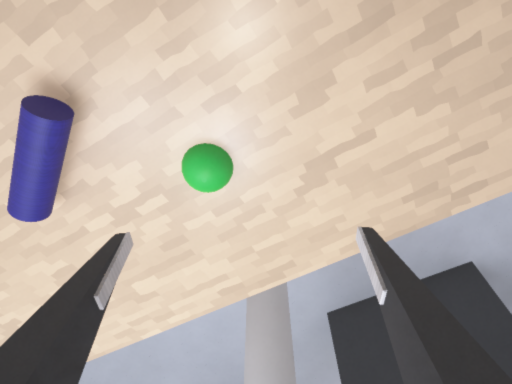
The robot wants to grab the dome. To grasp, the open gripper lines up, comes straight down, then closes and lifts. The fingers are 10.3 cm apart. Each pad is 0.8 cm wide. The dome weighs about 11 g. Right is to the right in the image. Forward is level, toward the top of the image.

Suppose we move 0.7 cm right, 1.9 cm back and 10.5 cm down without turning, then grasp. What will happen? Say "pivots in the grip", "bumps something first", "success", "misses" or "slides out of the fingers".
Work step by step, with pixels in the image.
Open fingertips: (190, 164) and (326, 161)
Their height above the table: 1.2 cm
Way in: a finger hits the dome at (189, 171).
Answer: bumps something first

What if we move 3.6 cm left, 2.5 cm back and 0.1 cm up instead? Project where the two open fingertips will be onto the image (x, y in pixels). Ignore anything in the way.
(69, 276) and (274, 272)

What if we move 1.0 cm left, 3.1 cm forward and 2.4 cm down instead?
(113, 154) and (333, 148)

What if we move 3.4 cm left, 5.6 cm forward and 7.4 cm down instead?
(92, 73) and (277, 66)

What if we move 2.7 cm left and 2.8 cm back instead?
(89, 280) and (292, 275)
